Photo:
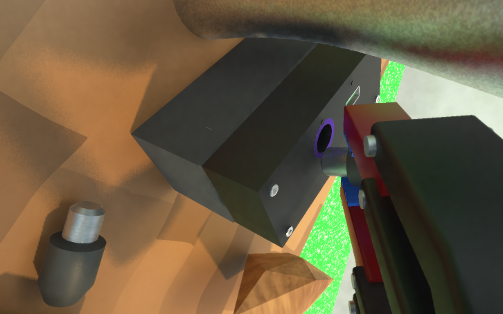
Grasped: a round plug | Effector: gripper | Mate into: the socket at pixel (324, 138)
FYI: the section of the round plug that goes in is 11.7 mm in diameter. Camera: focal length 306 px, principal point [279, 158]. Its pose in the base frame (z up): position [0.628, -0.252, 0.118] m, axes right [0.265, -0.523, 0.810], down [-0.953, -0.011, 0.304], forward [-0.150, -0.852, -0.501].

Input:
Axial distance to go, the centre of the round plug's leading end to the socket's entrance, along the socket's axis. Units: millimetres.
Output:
2.3 mm
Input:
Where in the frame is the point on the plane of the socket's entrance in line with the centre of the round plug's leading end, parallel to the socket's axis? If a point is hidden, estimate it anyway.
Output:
[321, 159]
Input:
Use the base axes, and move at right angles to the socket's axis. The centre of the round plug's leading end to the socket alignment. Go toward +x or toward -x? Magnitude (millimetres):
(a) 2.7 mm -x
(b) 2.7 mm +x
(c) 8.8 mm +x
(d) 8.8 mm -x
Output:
c
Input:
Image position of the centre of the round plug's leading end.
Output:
[326, 161]
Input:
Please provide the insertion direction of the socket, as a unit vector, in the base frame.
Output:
[0.00, 0.00, -1.00]
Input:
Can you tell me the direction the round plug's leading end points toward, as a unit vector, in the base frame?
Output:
[-0.26, -0.16, -0.95]
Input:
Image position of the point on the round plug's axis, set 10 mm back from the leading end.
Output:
[348, 162]
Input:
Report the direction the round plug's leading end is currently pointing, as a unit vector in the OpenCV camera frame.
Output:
[-0.76, -0.04, 0.65]
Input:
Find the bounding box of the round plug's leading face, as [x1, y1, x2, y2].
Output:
[320, 151, 331, 171]
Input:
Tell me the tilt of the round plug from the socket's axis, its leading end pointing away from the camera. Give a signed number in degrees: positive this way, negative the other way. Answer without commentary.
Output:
11
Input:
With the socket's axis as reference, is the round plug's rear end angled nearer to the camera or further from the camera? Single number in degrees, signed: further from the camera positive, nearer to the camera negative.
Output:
-11
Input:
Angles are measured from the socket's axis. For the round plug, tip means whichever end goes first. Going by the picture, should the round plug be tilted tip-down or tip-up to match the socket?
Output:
tip-up
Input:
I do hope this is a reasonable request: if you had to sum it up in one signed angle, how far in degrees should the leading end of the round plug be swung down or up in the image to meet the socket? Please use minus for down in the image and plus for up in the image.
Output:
+14°
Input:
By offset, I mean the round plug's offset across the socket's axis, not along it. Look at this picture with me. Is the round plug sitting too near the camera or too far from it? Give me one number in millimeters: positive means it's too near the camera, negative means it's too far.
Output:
-3.6 mm
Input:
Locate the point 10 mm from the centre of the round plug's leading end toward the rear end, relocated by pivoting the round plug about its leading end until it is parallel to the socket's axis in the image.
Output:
[348, 169]
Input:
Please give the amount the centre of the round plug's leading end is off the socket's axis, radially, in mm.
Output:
9.3 mm
